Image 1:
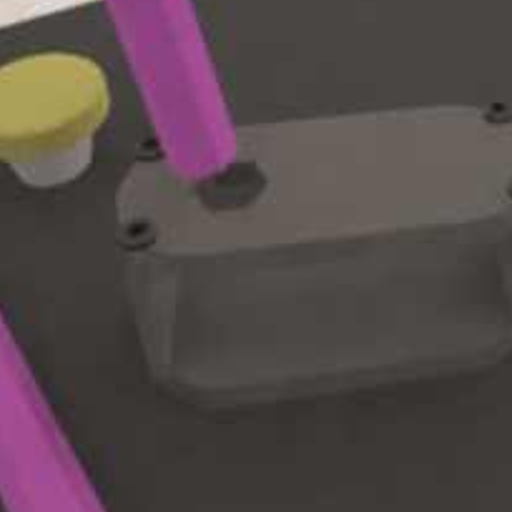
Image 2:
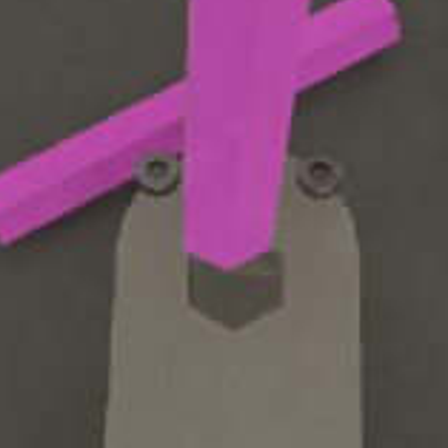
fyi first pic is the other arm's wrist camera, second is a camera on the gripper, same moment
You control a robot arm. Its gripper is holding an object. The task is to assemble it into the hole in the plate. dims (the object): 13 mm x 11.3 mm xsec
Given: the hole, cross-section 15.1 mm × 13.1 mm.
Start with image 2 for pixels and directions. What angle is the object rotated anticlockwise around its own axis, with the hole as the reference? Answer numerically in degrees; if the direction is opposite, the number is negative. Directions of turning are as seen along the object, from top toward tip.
6

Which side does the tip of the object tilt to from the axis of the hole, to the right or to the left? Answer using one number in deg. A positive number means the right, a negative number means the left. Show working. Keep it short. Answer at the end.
Tip at (225, 230)
30 mm back along its center line: (239, 84)
If it were straight, that would be at (220, 117)
The difference has a component of 19.7 px to the right
At about 8.99 px/mm, that's 19.7 / 8.99 = 2.2 mm
Its top leans asin(2.2 / 30) = 4° that way, so its tip points to the left
Answer: -4

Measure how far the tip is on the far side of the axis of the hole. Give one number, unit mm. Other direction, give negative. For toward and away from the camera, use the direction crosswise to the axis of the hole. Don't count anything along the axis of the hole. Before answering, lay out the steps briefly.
Image 2: tip at (225, 230), hole at (234, 278)
Image 1: tip at (204, 158), hole at (229, 183)
Let g be the gap along the axis, d the offset away from image 2's camera, and s the offset to the right in image 2
s ≈ -1.0 mm
In image 2 it looks 6.6 mm out along the axis: 0.38 g + 0.93 d + 0.01 s = 6.6
In image 1 it looks 5.5 mm out along the axis: 0.73 g + 0.06 d + 0.68 s = 5.5
Solving: g = 8.2 mm, d = 3.8 mm
Answer: 3.8

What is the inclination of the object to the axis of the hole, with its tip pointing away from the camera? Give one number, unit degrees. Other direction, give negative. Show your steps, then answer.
If it were straight, the object would be seen about 25° from end-on
It's seen about 33° from end-on
Its top leans 33 - 25 = 8° further from the camera, so its tip points nearer to the camera
Answer: -8

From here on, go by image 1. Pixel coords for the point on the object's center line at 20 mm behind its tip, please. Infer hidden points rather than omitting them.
(174, 72)

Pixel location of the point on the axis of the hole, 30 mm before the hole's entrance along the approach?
(210, 60)

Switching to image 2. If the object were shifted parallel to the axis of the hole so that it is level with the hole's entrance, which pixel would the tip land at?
(226, 254)

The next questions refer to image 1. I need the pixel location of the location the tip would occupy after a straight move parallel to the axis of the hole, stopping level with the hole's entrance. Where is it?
(210, 190)
